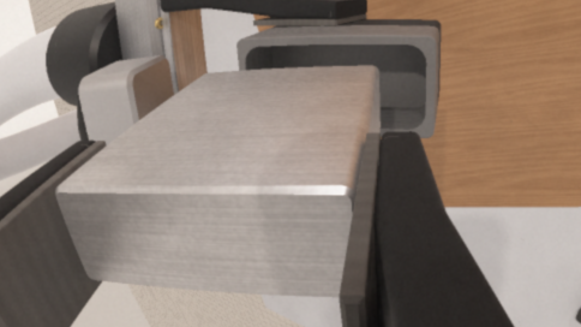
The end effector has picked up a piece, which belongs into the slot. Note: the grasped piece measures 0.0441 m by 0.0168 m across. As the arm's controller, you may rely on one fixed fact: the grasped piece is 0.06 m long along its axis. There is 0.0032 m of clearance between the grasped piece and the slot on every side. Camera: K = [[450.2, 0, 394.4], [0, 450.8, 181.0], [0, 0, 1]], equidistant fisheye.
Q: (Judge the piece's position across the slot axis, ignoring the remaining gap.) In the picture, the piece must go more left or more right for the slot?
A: More right
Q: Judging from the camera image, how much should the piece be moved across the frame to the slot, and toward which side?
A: 6.9 mm toward the right
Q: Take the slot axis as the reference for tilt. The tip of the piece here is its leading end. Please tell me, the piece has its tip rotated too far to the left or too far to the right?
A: Too far to the left.
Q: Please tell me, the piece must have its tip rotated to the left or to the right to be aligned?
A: To the right.
